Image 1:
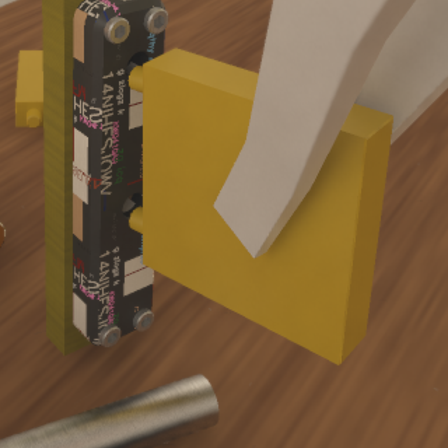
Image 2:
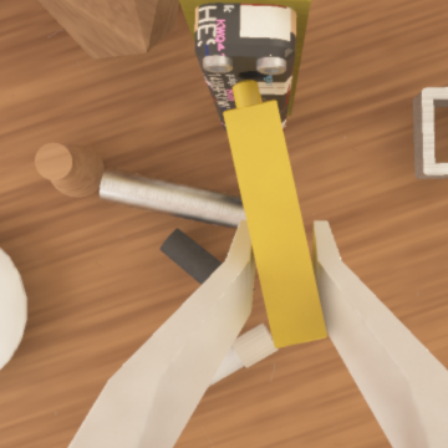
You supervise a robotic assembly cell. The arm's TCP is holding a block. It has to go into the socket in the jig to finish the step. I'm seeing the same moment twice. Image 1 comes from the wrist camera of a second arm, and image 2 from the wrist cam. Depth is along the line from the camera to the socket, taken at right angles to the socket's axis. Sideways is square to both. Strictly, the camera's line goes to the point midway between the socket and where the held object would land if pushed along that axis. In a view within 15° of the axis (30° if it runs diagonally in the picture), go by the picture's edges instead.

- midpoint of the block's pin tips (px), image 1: (135, 149)
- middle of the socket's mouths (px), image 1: (136, 138)
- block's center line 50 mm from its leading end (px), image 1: (299, 217)
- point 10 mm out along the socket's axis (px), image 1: (159, 154)
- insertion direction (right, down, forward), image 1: [-0.56, -0.33, 0.76]
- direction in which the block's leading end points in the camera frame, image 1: [-0.74, -0.25, 0.62]
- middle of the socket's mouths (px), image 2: (255, 96)
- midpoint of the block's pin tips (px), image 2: (249, 104)
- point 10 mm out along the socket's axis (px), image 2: (255, 132)
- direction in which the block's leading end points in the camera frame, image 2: [-0.21, -0.98, -0.02]
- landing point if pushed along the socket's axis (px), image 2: (249, 98)
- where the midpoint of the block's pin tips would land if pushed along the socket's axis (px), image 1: (131, 146)
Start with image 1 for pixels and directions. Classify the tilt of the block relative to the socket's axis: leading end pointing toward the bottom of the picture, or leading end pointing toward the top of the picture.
down
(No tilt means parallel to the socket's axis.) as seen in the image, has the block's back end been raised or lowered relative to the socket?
it's been raised.
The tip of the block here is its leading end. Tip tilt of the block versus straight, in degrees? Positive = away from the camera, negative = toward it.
-9°
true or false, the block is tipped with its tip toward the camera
true
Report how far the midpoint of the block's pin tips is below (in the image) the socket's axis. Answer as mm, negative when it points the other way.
2.7
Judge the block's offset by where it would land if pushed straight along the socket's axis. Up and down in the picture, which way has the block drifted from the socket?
Down
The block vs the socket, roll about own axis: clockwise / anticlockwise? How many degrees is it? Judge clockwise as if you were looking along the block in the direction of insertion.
anticlockwise, 1 degree
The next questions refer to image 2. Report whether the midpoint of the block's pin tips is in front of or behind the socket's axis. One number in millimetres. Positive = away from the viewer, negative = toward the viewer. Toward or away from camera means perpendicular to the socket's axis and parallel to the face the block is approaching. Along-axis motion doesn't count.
1.9
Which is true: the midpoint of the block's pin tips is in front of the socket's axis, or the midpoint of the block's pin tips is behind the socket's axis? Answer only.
behind
